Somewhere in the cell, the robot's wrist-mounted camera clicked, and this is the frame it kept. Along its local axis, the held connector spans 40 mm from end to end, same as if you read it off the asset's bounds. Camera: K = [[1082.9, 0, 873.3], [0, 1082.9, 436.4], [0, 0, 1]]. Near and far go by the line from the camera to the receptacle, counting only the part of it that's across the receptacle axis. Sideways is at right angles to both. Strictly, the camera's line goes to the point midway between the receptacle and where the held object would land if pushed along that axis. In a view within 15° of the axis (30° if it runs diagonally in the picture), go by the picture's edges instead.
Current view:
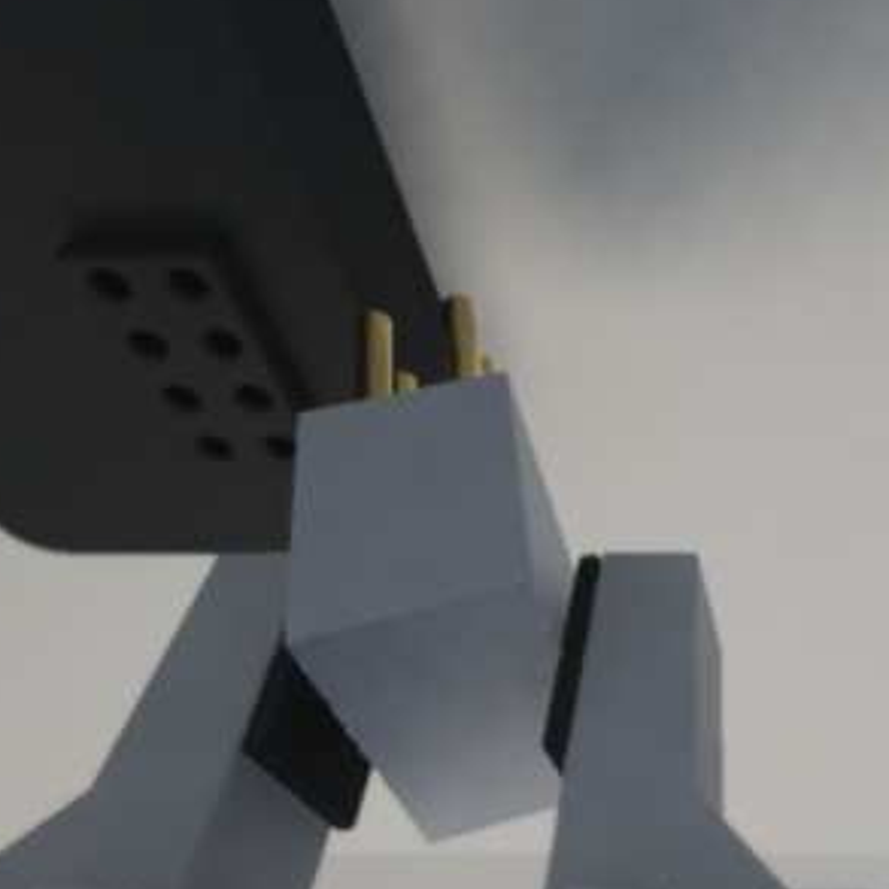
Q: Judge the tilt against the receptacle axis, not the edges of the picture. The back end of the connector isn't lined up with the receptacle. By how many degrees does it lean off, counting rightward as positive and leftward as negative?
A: +14°
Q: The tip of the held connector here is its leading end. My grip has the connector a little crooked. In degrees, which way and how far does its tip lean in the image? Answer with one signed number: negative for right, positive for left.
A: 14°
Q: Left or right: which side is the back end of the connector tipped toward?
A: Right
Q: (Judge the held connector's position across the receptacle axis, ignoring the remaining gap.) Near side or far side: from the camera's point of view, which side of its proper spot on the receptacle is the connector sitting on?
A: Near side
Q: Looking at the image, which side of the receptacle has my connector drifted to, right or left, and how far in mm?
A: Right, 23.0 mm
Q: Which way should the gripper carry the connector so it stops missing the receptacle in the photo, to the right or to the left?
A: It should carry it to the left.
